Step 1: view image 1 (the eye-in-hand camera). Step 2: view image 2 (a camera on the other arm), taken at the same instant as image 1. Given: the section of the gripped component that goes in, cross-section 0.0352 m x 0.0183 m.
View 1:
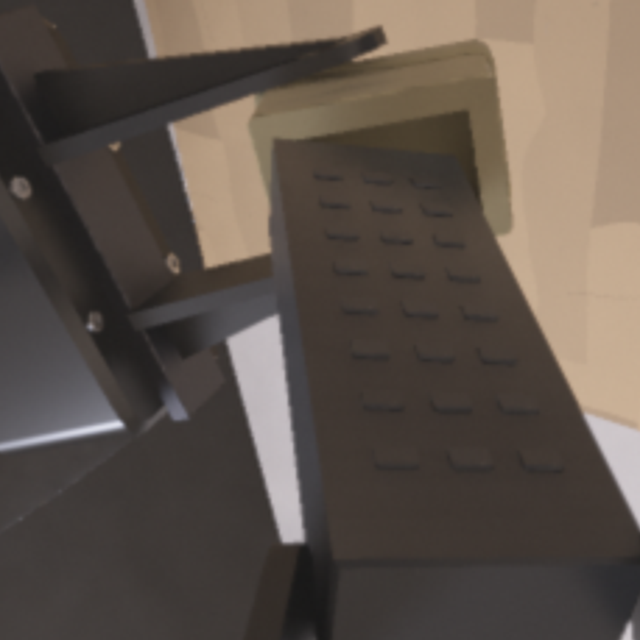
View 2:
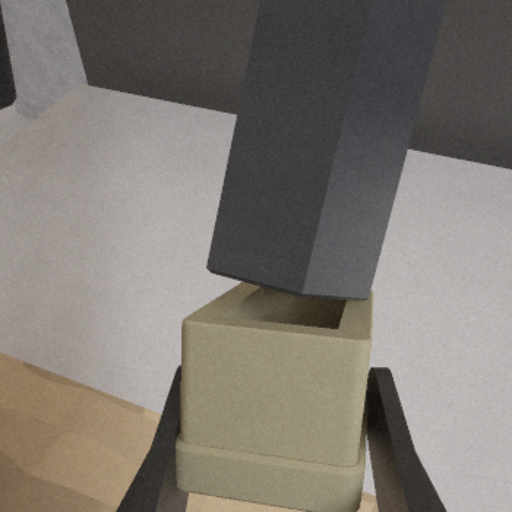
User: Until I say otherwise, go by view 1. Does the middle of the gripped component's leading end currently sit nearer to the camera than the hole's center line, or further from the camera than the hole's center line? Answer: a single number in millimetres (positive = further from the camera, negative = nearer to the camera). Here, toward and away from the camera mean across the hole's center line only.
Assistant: 2
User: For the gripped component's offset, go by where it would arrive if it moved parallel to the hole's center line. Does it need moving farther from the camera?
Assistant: No.
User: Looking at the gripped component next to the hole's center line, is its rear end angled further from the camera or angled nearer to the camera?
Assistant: Further
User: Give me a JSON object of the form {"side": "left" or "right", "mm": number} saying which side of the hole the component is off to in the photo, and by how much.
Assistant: {"side": "left", "mm": 4}
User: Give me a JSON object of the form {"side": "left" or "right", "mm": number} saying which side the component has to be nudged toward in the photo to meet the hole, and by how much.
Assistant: {"side": "right", "mm": 4}
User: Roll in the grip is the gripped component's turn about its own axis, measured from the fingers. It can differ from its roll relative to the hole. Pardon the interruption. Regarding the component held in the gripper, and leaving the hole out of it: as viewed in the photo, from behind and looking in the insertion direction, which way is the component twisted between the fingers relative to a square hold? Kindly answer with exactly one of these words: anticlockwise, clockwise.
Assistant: clockwise
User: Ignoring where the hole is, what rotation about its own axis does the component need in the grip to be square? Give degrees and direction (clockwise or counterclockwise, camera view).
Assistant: 11.3° counterclockwise
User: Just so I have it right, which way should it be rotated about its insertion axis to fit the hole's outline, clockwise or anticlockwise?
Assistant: Anticlockwise
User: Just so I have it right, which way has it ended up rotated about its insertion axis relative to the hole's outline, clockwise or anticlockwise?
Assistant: Clockwise
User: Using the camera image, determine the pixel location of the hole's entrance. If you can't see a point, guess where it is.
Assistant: (384, 178)
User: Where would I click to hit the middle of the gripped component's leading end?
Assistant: (360, 191)
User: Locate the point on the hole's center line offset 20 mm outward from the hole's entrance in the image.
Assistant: (382, 208)
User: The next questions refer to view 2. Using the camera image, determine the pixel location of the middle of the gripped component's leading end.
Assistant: (296, 288)
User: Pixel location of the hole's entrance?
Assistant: (294, 302)
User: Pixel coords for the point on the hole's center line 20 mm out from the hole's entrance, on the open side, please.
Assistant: (302, 200)
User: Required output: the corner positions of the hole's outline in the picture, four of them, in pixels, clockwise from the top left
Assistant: (220, 316), (264, 283), (349, 291), (338, 329)
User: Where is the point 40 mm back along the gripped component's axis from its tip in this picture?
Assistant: (348, 68)
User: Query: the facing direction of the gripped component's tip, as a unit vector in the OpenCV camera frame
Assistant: [-0.22, 0.96, 0.18]
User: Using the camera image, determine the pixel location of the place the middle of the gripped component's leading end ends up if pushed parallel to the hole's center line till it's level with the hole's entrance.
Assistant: (294, 307)
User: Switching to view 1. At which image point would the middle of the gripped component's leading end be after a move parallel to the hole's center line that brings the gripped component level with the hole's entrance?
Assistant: (361, 186)
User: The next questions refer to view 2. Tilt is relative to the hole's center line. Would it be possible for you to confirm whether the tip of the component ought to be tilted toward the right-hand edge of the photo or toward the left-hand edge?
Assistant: It ought to be tilted toward the right-hand edge.
